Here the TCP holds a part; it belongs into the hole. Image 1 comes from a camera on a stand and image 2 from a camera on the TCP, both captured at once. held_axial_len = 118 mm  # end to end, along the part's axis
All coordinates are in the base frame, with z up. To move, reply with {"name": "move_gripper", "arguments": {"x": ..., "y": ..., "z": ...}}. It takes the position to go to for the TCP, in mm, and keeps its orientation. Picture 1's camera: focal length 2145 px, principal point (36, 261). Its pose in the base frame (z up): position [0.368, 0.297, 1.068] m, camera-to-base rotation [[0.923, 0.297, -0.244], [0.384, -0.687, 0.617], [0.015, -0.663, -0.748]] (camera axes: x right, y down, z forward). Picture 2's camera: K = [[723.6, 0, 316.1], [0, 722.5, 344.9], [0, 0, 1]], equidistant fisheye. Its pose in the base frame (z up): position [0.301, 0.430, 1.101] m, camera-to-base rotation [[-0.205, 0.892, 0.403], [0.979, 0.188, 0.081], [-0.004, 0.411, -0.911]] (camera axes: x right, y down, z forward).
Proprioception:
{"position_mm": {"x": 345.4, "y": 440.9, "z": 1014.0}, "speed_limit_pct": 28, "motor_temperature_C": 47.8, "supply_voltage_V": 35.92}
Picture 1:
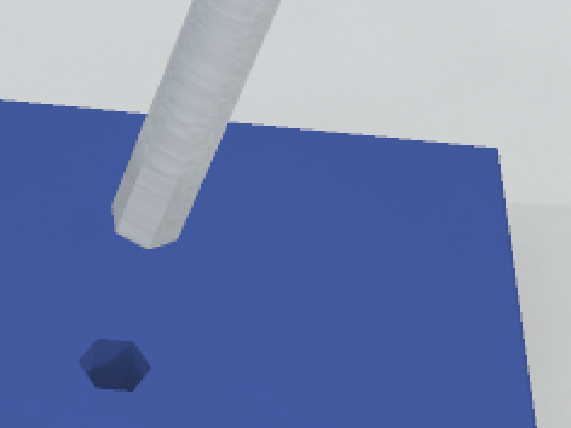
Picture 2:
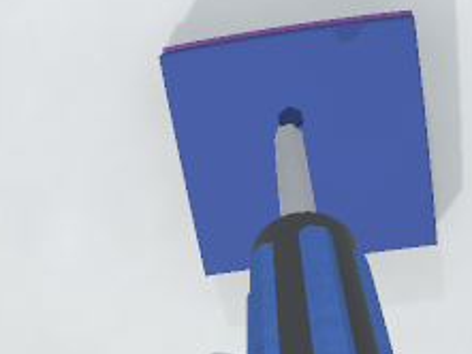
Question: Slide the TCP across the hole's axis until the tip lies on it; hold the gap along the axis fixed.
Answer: {"name": "move_gripper", "arguments": {"x": 345.2, "y": 441.0, "z": 1014.0}}
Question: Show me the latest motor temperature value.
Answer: 47.8 C
